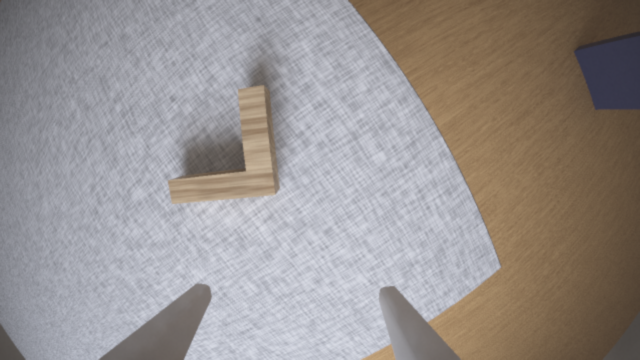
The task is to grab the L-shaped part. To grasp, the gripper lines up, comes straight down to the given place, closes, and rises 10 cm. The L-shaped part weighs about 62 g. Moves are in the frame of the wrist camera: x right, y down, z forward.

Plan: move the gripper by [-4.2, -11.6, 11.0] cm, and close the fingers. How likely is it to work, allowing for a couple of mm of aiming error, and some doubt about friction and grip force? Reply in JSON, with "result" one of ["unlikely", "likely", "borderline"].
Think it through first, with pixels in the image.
Open fingertips: [216, 102] and [299, 98]
Their height above the table: 1.7 cm
Way in: clear.
The fingers overlap it by 1.2 cm from their tips.
Width at the pads: 2.2 cm
Once gripped, the pads press on it head-on.
Weight: about 62 g
Center of mass: [236, 162], 5.6 cm horizontally from the middle of where it's gripped
The pads can hold that.
Answer: {"result": "likely"}
